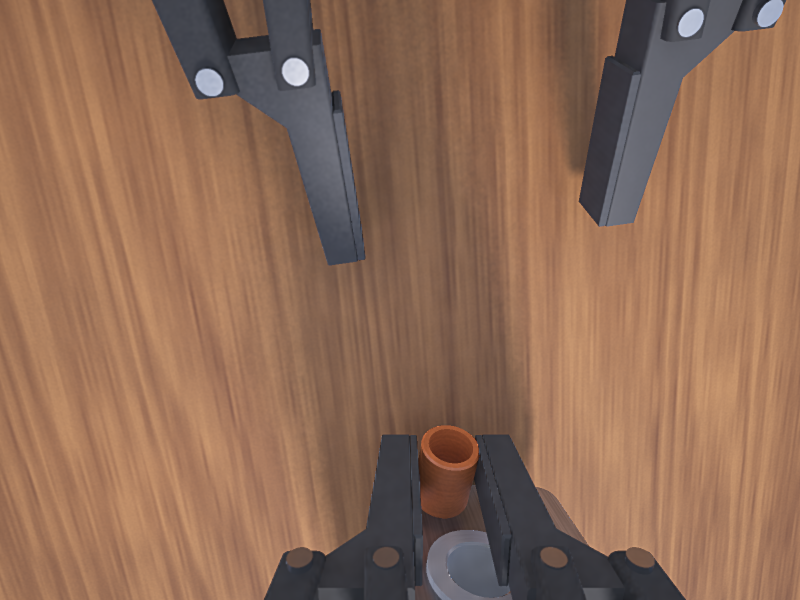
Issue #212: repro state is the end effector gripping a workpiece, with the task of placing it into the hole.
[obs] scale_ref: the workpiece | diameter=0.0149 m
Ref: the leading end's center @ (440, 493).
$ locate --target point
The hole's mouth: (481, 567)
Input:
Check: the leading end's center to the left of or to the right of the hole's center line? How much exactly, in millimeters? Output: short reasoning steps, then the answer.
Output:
Leading end at (440, 493), hole at (481, 567)
Gap along the axis ≈ 2.3 mm
Pushed straight in, it lands at (439, 501)
Its miss has a component of 51.2 px to the left
Scale that way ≈ 4.09 px/mm
Offset = 51.2 / 4.09 = 12.5 mm
So: 12.5 mm left

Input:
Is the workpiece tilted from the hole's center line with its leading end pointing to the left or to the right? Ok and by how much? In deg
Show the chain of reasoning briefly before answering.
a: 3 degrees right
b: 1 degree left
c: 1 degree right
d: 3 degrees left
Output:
Leading end at (440, 493)
10 mm back along its center line: (446, 468)
If it were straight, that would be at (445, 460)
The difference has a component of 2.4 px to the right
At about 3.83 px/mm, that's 2.4 / 3.83 = 0.6 mm
Its rear end leans asin(0.6 / 10) = 3° that way, so its leading end points to the left
So: d

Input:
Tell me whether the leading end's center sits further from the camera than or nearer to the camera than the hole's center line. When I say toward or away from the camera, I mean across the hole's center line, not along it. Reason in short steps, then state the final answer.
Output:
Leading end at (440, 493), hole at (481, 567)
Gap along the axis ≈ 2.3 mm
Pushed straight in, it lands at (439, 501)
Its miss has a component of 54.5 px further from the camera
Scale that way ≈ 2.66 px/mm
Offset = 54.5 / 2.66 = 20.5 mm
So: Further

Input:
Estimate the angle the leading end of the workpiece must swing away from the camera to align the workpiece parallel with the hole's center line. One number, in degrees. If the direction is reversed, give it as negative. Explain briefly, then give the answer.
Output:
Leading end at (440, 493)
10 mm back along its center line: (446, 468)
If it were straight, that would be at (445, 460)
The difference has a component of 5.8 px nearer to the camera
At about 2.05 px/mm, that's 5.8 / 2.05 = 2.8 mm
Its rear end leans asin(2.8 / 10) = 16° that way, so its leading end points further from the camera
So: -16

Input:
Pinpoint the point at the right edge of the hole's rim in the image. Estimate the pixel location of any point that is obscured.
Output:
(515, 576)

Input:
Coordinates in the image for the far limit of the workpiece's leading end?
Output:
(445, 472)

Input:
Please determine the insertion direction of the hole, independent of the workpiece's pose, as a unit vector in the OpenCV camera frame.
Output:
[-0.11, 0.97, 0.23]

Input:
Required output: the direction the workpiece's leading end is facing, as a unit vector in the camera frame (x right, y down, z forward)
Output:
[-0.10, 0.86, 0.50]
